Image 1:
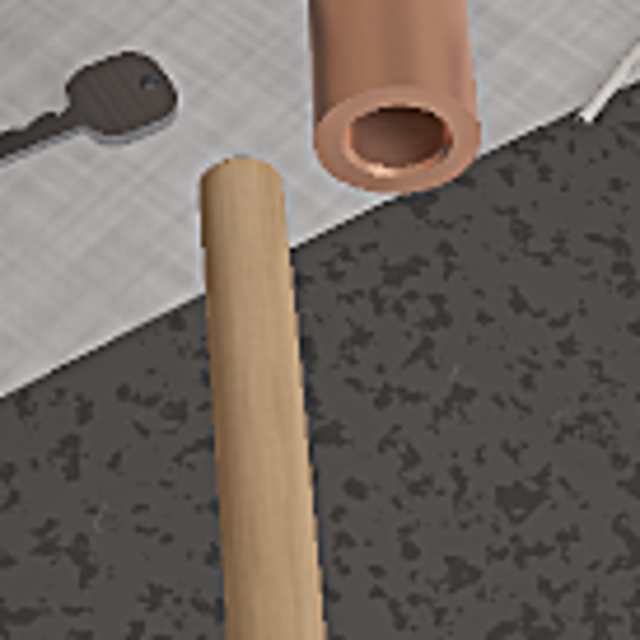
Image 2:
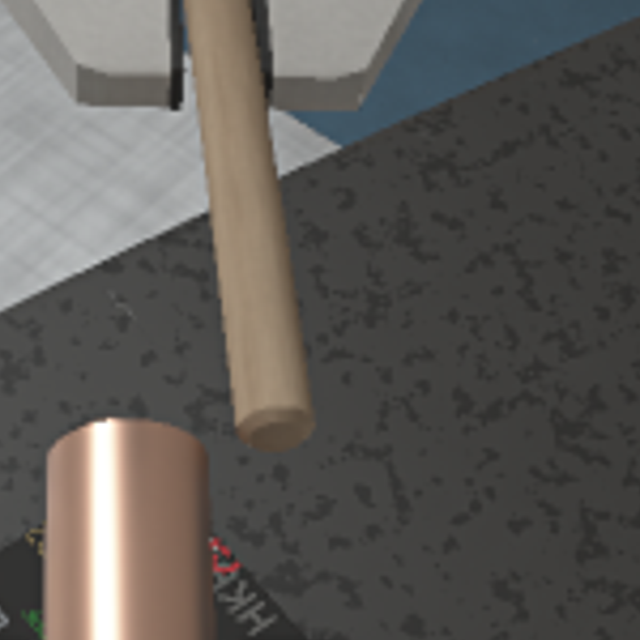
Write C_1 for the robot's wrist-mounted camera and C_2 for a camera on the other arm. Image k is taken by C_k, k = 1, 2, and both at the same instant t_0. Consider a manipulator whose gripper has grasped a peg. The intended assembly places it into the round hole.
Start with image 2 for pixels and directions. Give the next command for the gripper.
Swing the peg's rear end 3° right, pivoting on its tip. Move the peg 10 mm left and 1 mm to the near side. Then push it straight in.
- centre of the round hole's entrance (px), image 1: (397,141)
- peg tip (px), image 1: (239,176)
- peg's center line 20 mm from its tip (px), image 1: (262,457)
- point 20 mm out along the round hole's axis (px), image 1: (416,417)
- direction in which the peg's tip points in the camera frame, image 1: [-0.04, -0.92, 0.39]
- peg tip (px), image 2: (277,437)
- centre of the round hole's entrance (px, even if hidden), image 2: (127,463)
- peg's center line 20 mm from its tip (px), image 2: (245,200)
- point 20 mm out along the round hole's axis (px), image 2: (124,220)
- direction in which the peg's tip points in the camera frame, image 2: [0.05, 0.91, -0.41]
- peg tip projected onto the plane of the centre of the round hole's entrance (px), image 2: (279,468)
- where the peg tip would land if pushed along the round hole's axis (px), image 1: (239,146)
